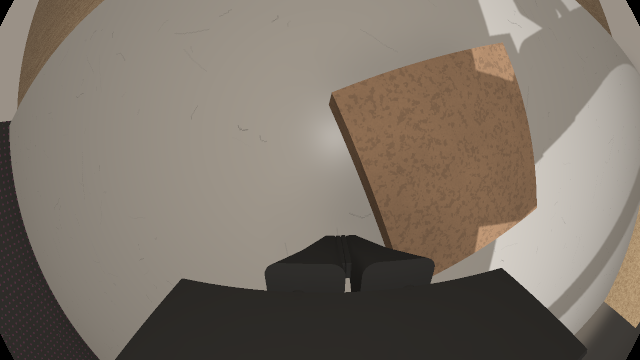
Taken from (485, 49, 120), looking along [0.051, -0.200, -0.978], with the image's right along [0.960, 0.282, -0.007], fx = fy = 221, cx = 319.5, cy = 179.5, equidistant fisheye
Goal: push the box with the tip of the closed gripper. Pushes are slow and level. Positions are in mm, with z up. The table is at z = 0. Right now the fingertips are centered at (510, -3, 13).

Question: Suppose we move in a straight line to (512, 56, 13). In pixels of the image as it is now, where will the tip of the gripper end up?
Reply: (379, 136)

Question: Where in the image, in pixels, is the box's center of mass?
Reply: (451, 157)

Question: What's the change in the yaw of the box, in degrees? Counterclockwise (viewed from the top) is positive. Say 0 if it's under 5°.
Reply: -24

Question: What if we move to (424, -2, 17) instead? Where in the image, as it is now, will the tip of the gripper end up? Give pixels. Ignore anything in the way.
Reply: (189, 197)

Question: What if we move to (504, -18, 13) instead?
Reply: (321, 261)
